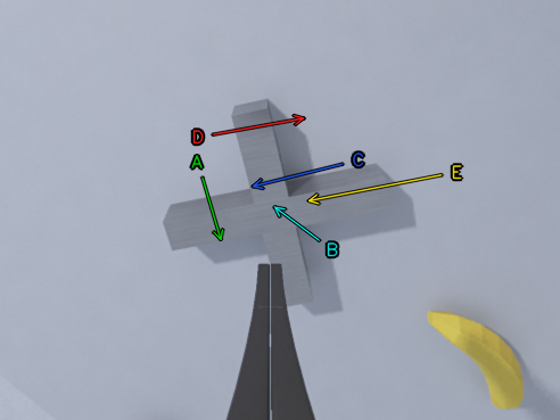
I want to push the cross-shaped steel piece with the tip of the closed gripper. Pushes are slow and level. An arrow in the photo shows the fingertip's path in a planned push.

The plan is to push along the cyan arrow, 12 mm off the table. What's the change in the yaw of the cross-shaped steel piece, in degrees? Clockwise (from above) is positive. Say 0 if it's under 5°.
0
